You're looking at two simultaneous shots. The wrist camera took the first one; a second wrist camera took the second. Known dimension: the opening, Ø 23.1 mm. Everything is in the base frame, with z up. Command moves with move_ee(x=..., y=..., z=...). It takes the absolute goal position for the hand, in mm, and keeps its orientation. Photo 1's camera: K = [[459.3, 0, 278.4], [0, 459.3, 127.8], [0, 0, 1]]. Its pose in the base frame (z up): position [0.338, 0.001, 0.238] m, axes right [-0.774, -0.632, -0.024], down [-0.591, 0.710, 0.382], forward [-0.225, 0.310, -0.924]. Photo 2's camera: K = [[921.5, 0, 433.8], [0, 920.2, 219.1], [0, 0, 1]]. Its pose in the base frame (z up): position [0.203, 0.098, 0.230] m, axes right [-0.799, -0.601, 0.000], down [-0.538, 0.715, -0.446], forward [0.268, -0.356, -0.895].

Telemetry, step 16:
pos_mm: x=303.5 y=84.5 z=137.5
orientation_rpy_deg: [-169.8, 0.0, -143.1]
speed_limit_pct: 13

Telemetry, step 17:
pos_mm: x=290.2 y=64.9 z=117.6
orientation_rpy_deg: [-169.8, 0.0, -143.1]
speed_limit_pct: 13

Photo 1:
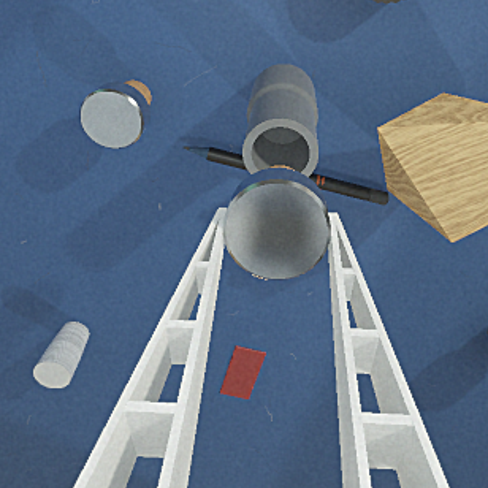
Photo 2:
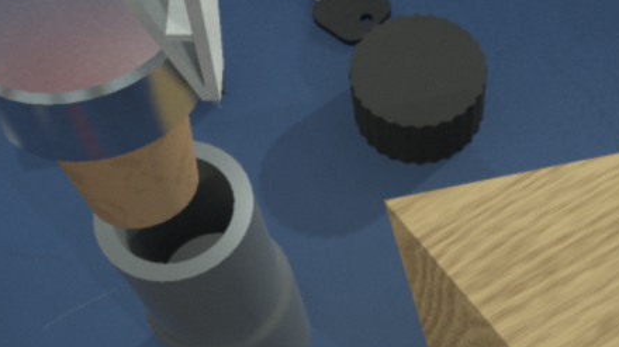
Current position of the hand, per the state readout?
x=290.2 y=64.9 z=117.6
